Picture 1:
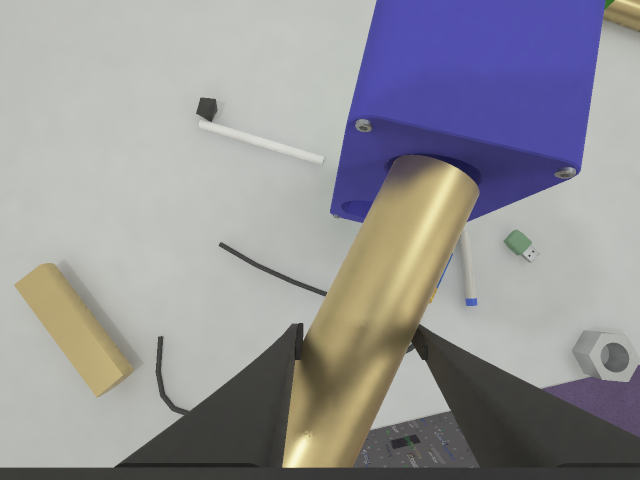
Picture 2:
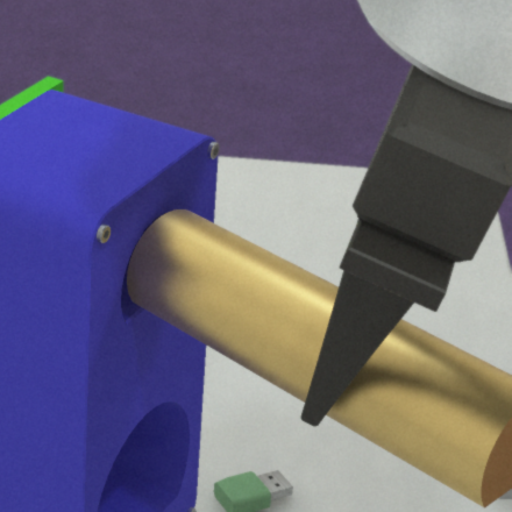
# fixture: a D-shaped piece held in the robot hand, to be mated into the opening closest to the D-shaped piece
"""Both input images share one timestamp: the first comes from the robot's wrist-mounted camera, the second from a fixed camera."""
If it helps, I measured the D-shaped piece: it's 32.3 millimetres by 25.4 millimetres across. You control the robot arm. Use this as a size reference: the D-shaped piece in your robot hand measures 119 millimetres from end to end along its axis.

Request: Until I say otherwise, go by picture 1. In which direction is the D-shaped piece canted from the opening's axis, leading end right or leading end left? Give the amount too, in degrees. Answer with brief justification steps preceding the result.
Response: Leading end at (434,180)
50 mm back along its center line: (374,303)
If it were straight, that would be at (406,316)
The difference has a component of 33.9 px left
At about 2.96 px/mm, that's 33.9 / 2.96 = 11.5 mm
Its tail end leans asin(11.5 / 50) = 13° that way, so its leading end points right
Answer: Right, 13°
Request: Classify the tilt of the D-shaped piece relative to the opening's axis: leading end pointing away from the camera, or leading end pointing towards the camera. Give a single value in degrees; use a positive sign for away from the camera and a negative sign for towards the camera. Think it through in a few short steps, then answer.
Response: If it were straight, the D-shaped piece would be seen about 70° from end-on
It's seen about 66° from end-on
Its tail end leans 70 - 66 = 4° towards the camera, so its leading end points away from the camera
Answer: 4
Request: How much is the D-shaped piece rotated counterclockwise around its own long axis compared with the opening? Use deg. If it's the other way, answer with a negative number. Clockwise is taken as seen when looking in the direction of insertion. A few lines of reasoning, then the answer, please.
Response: Across its leading end, its midline runs from (394,161) to (474,200)
Matched to the opening, that would run from (394,160) to (474,200)
So it's rolled about 1° counterclockwise
Answer: 1
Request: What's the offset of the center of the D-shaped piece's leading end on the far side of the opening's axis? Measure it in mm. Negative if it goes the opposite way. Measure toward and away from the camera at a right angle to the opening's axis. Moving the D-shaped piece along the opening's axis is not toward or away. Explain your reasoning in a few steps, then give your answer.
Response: Picture 1: leading end at (434,180), opening at (431,174)
Picture 2: leading end at (165,259), opening at (153,271)
Let g be the gap along the axis, d the offset away from picture 1's camera, and s the offset to the right in picture 1
s ≈ 1.5 mm
In picture 1 it looks 1.9 mm out along the axis: 0.93 g + 0.36 d = 1.9
In picture 2 it looks -4.4 mm across the axis (down is positive): 0.64 d - 0.76 s = -4.4
Solving: g = 4.0 mm, d = -5.1 mm
Answer: -5.1
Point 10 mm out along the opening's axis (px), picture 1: (426,199)
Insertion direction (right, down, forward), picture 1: [0.23, -0.96, 0.13]
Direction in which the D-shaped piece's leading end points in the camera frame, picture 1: [0.46, -0.88, 0.12]
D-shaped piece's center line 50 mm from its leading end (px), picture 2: (298,332)
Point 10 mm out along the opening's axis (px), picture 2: (182,282)
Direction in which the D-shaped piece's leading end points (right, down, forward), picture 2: [-0.61, -0.31, 0.73]
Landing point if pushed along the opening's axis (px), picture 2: (154,255)
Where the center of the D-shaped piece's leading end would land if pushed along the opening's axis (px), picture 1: (436,170)
